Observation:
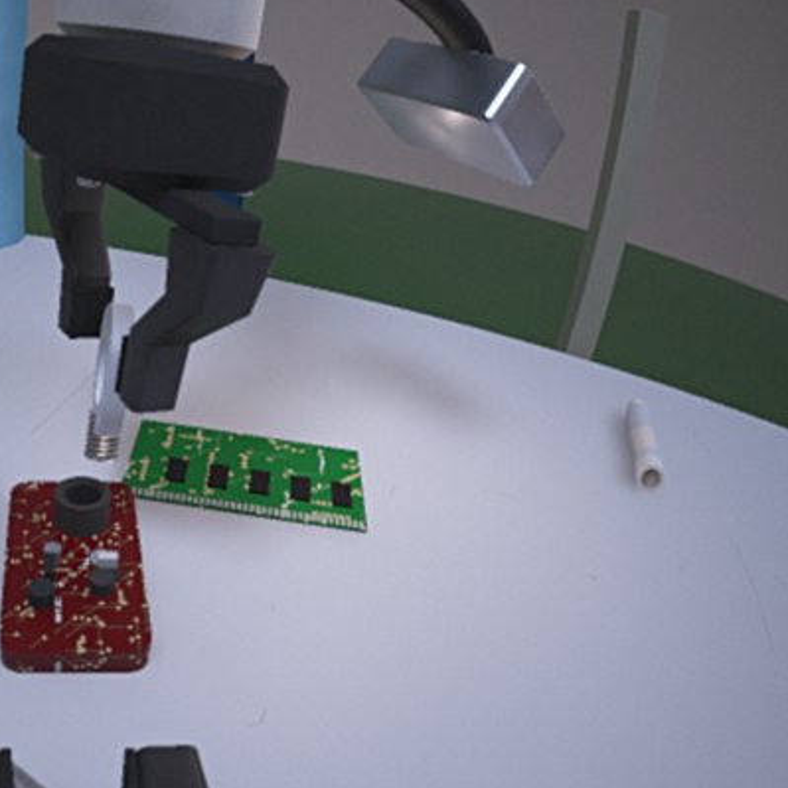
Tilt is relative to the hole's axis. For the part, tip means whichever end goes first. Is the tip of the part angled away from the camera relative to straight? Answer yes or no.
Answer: no
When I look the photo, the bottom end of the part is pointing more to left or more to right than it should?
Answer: left
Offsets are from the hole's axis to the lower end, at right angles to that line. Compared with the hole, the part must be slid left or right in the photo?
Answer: Left
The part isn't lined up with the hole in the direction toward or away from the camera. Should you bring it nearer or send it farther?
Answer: Nearer
